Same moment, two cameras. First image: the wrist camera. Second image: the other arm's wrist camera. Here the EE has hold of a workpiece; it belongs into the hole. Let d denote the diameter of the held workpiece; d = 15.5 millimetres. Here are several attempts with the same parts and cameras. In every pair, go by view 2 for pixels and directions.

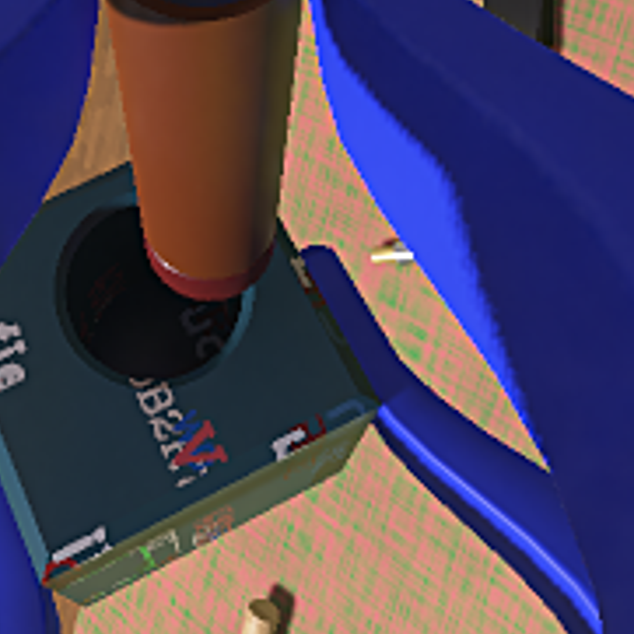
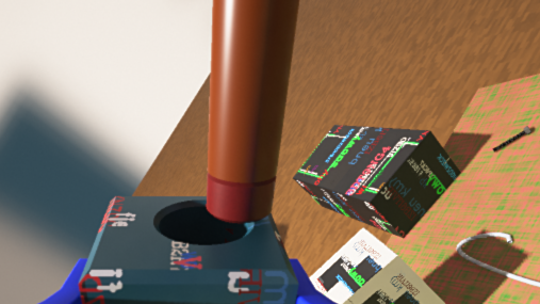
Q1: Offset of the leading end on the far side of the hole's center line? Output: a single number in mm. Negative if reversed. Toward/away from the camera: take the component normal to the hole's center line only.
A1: 2.5
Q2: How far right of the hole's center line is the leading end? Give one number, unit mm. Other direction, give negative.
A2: 8.2
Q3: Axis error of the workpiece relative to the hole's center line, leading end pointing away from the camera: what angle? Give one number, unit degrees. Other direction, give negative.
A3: -1
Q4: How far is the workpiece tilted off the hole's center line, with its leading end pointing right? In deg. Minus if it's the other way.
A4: 0
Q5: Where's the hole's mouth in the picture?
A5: [203, 220]
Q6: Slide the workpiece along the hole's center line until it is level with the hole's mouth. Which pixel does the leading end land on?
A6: [238, 216]
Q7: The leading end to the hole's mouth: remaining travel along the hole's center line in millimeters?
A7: 1.6 mm

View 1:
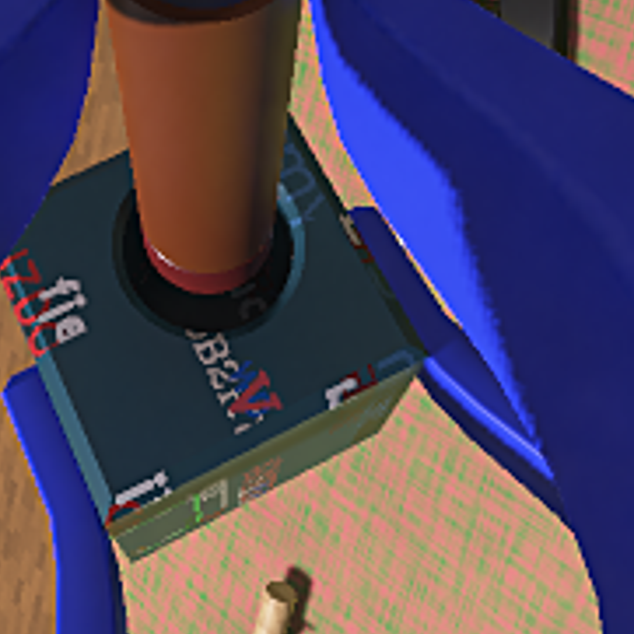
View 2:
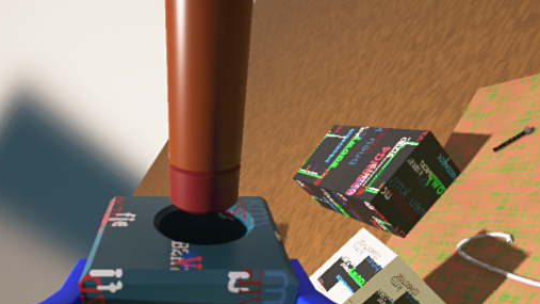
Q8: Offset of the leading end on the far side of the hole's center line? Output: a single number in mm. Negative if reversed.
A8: 0.0
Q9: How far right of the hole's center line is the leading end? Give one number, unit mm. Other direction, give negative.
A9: 0.0
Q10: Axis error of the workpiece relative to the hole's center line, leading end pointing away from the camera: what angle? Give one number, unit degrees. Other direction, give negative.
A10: 0
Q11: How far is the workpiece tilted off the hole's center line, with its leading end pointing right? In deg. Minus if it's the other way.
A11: 0
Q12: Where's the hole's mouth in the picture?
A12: [203, 220]
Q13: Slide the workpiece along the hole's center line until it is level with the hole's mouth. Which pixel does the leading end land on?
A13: [203, 220]
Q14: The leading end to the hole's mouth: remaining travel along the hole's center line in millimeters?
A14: 4.7 mm

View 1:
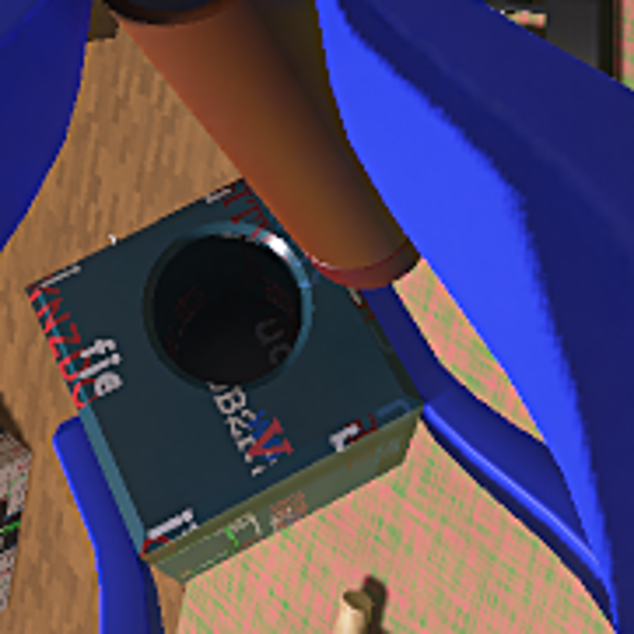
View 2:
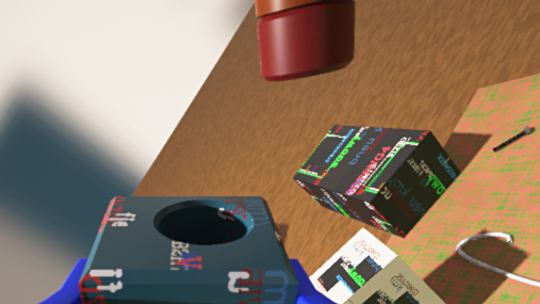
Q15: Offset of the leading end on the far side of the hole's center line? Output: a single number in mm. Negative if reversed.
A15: -4.6
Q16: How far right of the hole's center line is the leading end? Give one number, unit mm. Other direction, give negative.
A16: 18.0
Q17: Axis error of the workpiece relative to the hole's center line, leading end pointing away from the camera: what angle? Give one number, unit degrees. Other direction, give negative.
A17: -4
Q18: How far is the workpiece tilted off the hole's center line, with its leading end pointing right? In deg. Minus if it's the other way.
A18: 11
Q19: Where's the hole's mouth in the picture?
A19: [203, 220]
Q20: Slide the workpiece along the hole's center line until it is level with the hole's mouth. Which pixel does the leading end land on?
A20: [281, 234]
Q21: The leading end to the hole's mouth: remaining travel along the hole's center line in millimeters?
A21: 31.8 mm
